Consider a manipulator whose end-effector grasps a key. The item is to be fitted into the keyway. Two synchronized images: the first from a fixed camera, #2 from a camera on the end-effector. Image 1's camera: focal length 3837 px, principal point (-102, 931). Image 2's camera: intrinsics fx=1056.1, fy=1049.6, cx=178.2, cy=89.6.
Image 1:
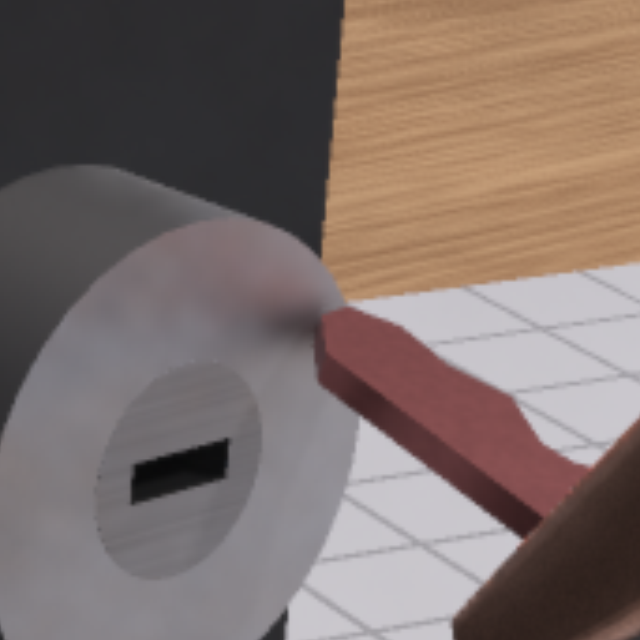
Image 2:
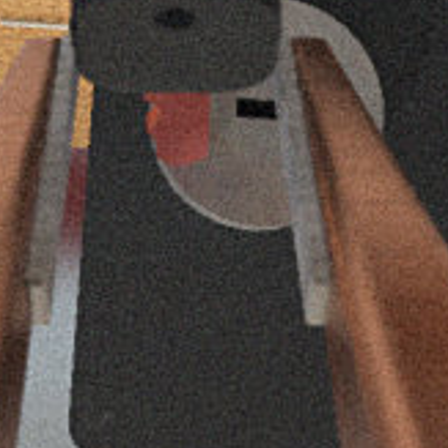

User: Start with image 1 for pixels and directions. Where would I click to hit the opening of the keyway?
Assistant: (179, 471)
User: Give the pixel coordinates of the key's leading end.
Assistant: (330, 325)
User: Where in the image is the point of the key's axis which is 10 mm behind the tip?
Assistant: (448, 414)
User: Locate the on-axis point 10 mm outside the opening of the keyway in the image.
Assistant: (299, 523)
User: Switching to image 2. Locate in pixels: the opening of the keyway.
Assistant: (266, 109)
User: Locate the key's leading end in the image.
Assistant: (177, 157)
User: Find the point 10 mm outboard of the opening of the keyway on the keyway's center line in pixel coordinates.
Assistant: (275, 97)
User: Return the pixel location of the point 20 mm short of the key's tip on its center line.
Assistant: (176, 90)
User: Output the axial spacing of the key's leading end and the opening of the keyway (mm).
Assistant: 0.6
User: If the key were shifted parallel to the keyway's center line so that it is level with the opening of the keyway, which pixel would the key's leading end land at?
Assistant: (177, 158)
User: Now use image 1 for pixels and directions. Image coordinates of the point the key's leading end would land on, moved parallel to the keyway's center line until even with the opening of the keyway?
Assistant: (323, 323)
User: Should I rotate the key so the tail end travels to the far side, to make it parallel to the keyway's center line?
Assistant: No
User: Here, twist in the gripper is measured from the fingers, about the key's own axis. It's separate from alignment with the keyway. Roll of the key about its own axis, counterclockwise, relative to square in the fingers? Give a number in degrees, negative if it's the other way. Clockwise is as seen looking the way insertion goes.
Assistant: 0
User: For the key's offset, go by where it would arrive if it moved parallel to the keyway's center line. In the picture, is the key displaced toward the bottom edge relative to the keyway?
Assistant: No
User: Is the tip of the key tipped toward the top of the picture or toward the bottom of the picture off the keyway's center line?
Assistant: Up
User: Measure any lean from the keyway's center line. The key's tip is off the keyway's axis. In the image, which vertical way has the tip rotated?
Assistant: Up
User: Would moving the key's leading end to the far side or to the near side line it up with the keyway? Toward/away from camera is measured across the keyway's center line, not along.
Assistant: Near side
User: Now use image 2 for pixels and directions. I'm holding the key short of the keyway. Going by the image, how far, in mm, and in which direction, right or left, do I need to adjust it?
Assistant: 11.5 mm, right
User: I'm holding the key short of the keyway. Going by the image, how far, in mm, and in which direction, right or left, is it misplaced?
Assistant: 11.5 mm, left
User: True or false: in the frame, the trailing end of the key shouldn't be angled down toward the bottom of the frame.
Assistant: False
